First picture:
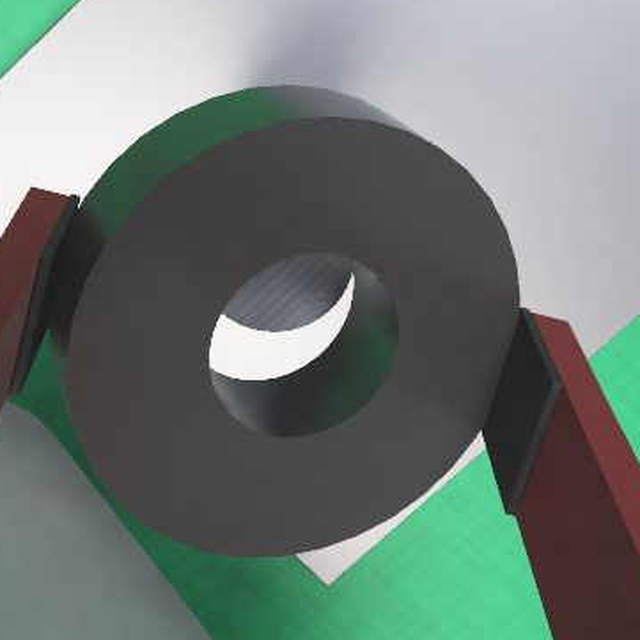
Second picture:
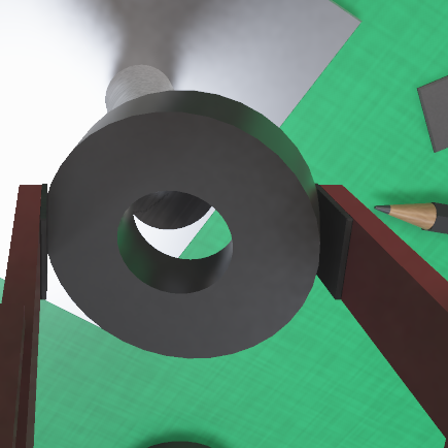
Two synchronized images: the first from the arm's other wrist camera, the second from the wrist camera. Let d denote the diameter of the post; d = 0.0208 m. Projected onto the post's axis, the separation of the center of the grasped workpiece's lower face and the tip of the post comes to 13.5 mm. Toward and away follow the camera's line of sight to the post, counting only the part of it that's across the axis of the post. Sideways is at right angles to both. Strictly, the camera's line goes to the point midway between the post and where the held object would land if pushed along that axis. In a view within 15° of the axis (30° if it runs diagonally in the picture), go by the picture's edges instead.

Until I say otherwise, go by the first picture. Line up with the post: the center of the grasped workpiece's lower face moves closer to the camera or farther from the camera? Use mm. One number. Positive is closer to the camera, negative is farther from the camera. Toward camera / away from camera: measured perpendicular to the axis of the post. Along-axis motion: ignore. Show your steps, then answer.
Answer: The first picture: leading end at (267, 296), post at (274, 256)
The second picture: leading end at (184, 212), post at (171, 188)
Let g be the gap along the axis, d the offset away from the first picture's camera, and s the offset to the right in the first picture
s ≈ -0.9 mm
In the first picture it looks 4.7 mm out along the axis: 0.3 g + 0.95 d + 0.01 s = 4.7
In the second picture it looks 5.5 mm out along the axis: 0.45 g - 0.89 d - 0.09 s = 5.5
Solving: g = 13.4 mm, d = 0.7 mm
Answer: +0.7
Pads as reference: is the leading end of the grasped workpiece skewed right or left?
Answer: Left
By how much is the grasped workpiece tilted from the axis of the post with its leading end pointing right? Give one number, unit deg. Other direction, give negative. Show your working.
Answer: Leading end at (267, 296)
10 mm back along its center line: (295, 332)
If it were straight, that would be at (267, 326)
The difference has a component of 27.4 px right
At about 9.01 px/mm, that's 27.4 / 9.01 = 3.0 mm
Its back end leans asin(3.0 / 10) = 17° that way, so its leading end points left
Answer: -17
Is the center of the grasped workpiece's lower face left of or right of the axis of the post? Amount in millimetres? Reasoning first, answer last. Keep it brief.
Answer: Leading end at (267, 296), post at (274, 256)
Gap along the axis ≈ 13.5 mm
Pushed straight on, it lands at (267, 261)
Its miss has a component of 6.6 px left
Scale that way ≈ 7.74 px/mm
Offset = 6.6 / 7.74 = 0.9 mm
Answer: Left, 0.9 mm
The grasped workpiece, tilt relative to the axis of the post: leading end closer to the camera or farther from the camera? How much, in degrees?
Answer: Closer, 5°
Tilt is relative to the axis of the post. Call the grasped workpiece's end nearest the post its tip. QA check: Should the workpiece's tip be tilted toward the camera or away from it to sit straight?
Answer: The tip should be tilted 5° away from the camera.
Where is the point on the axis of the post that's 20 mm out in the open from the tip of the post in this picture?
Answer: (275, 309)
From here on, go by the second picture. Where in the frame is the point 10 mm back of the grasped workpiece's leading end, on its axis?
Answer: (176, 234)
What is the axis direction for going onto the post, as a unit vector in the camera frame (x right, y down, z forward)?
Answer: [-0.01, -0.42, 0.91]
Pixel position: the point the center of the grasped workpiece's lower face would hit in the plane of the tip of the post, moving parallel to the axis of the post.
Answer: (174, 184)
